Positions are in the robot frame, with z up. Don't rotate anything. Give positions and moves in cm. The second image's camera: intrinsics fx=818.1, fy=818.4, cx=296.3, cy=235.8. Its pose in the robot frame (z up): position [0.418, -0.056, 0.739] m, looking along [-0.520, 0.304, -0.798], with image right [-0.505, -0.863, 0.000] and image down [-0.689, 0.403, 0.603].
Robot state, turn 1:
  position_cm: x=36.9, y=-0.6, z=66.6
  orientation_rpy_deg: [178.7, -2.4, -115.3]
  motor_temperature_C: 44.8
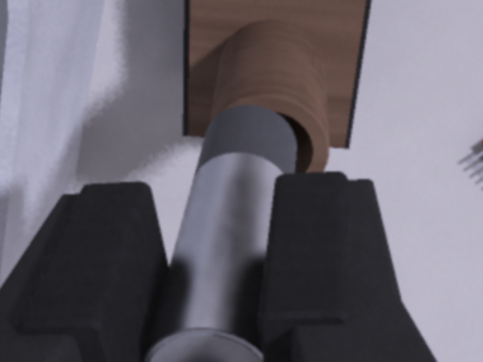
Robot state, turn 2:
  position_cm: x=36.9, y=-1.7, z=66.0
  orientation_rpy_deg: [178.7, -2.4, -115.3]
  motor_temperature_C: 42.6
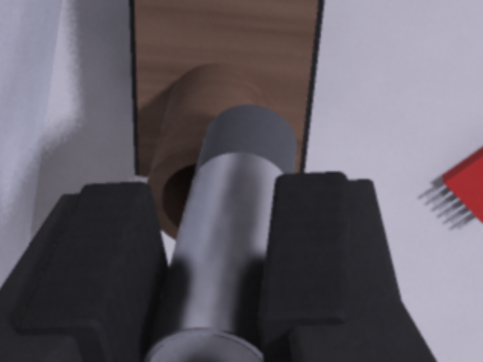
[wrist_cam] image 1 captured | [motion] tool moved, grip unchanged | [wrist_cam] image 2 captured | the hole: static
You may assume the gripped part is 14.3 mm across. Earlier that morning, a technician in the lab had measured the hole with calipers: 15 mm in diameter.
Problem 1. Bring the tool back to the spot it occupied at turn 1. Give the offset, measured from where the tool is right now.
x=0.0, y=1.1, z=0.6
